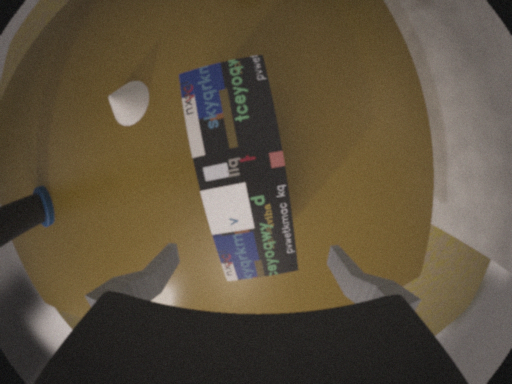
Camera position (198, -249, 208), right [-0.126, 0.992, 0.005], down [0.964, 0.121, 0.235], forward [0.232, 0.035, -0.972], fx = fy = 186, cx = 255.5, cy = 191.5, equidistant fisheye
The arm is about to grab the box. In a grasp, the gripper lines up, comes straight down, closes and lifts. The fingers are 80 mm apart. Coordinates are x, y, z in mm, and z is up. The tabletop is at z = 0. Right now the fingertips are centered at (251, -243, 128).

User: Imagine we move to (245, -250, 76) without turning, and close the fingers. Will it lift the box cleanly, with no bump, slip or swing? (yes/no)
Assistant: yes
